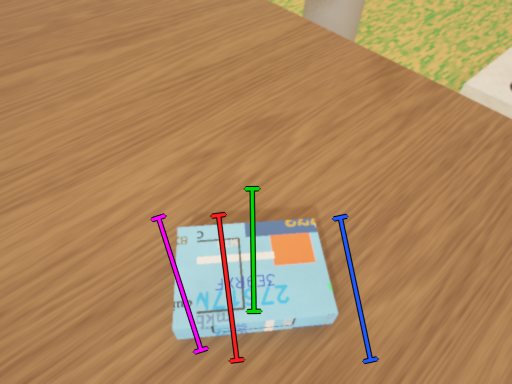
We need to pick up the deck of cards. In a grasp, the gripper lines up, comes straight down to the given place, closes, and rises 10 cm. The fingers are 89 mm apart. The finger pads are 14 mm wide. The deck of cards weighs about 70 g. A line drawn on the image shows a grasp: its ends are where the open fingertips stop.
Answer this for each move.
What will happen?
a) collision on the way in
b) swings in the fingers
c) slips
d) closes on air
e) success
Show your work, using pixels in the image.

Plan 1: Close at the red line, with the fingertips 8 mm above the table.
Open fingertips: [218, 215] and [236, 360]
Way in: clear.
The fingers overlap it by 9 mm from their tips.
Width at the pads: 61 mm
Once gripped, the pads press on it head-on.
Weight: about 70 g
Center of mass: [251, 273], 15 mm horizontally from the middle of where it's gripped
The pads can hold that.
Answer: e
